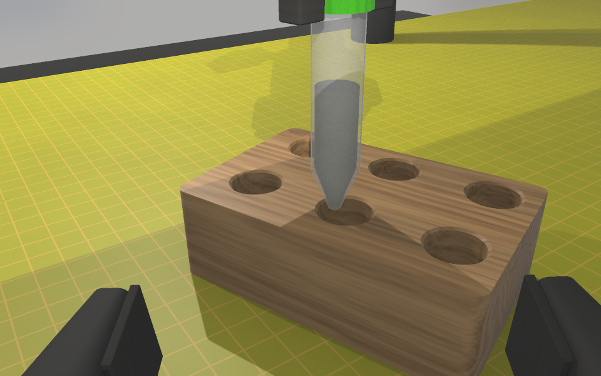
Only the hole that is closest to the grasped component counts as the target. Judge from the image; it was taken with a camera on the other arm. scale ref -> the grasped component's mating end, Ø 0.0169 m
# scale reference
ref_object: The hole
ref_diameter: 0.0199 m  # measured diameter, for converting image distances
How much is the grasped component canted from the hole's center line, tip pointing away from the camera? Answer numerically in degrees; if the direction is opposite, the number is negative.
0
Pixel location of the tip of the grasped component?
(334, 206)
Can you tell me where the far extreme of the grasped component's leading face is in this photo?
(334, 204)
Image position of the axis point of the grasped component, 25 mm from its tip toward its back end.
(335, 141)
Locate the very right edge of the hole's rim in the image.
(373, 210)
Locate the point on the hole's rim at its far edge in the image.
(345, 196)
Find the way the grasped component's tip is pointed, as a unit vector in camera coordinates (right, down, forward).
[0.01, 0.89, 0.46]
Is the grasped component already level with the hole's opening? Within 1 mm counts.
Yes
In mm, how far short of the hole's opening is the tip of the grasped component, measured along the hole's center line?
0.2 mm
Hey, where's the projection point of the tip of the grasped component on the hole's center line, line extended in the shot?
(345, 209)
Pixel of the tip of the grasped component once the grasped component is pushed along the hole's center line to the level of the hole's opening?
(334, 207)
